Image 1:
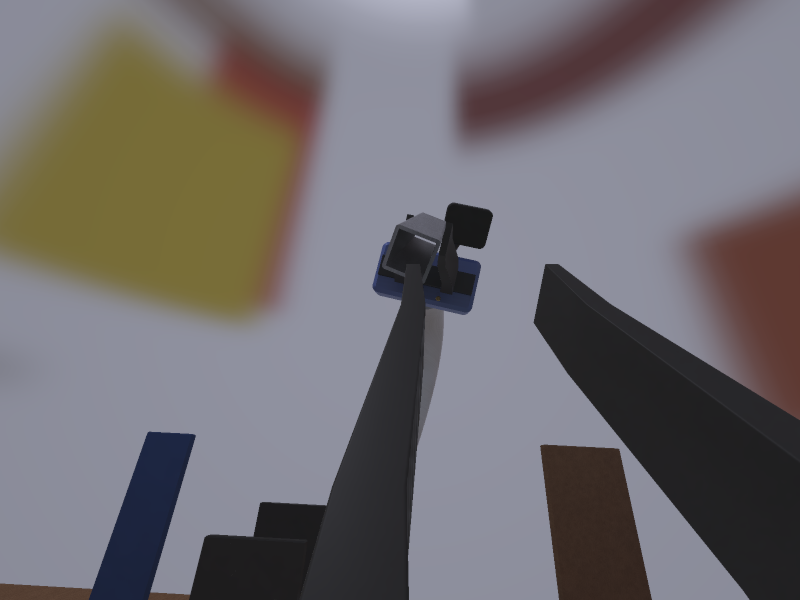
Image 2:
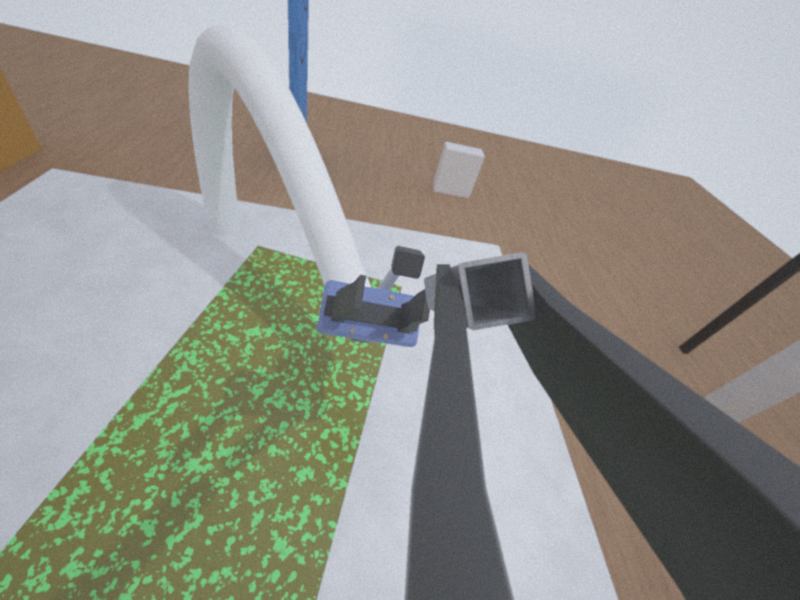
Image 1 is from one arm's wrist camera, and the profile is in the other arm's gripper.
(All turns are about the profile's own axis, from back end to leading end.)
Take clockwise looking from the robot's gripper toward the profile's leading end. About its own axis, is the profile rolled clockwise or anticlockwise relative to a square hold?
anticlockwise
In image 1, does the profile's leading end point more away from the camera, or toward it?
toward
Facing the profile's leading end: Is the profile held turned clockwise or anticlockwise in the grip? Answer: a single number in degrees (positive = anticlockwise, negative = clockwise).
-10
